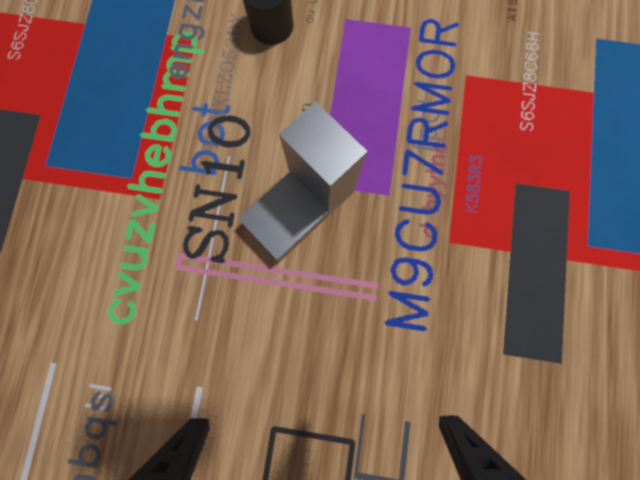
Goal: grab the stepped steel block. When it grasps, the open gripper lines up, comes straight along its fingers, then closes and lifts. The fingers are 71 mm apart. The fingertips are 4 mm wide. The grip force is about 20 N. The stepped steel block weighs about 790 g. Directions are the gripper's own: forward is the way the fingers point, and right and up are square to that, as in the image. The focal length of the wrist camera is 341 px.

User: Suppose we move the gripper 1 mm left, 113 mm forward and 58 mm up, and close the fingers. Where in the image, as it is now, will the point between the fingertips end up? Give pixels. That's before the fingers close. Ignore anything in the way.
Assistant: (319, 185)

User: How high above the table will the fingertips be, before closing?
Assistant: 46 mm

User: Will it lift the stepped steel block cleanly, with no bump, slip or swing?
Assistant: No
